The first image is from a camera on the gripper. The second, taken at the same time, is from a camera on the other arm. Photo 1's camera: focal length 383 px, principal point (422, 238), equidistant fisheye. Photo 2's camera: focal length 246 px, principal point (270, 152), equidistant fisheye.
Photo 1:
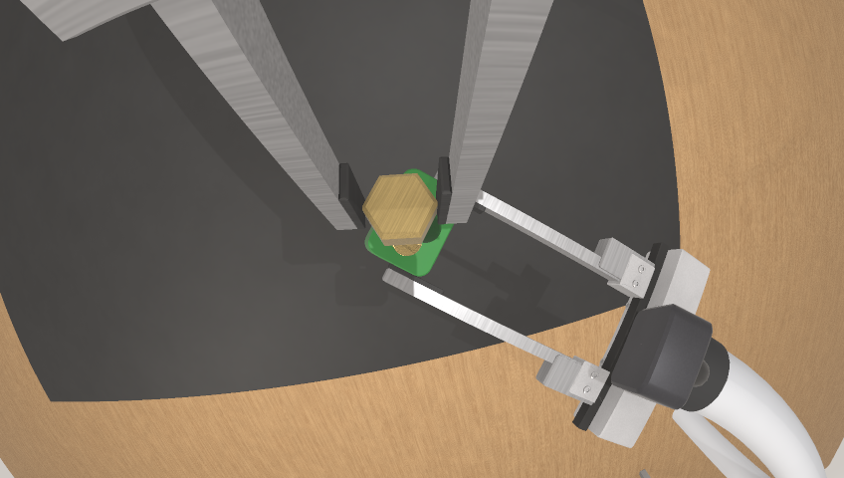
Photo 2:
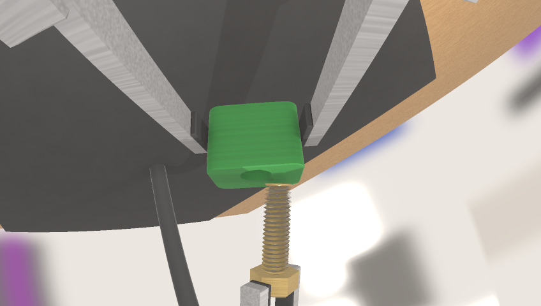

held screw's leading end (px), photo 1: (407, 241)
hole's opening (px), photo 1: (425, 226)
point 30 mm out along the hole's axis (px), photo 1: (444, 224)
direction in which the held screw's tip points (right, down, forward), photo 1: [0.00, 0.22, 0.98]
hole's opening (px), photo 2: (255, 175)
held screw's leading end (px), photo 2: (278, 183)
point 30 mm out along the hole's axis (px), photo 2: (260, 248)
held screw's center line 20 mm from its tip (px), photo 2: (276, 229)
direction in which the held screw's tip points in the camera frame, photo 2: [0.04, -0.99, 0.13]
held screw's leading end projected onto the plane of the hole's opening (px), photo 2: (278, 177)
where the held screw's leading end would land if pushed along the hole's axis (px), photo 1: (405, 241)

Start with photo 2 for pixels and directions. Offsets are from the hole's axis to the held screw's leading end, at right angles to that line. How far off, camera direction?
4.3 mm too far from the camera.

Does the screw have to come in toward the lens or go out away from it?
in

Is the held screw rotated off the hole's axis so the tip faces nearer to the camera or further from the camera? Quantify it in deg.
16.3° nearer

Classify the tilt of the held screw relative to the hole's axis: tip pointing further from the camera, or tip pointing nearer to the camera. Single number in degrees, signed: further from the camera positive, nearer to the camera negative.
-16.3

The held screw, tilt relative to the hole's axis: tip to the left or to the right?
right

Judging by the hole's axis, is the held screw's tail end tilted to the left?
yes

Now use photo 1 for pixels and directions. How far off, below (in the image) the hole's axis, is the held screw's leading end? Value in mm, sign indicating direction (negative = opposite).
6.2

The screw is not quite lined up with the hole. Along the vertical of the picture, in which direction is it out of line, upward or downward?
Downward
